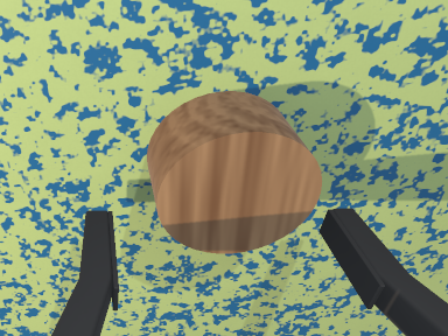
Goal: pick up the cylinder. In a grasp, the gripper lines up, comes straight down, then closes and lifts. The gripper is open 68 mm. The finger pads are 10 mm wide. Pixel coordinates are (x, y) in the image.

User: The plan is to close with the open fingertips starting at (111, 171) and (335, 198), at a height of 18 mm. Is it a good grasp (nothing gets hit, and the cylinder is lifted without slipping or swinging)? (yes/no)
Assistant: yes
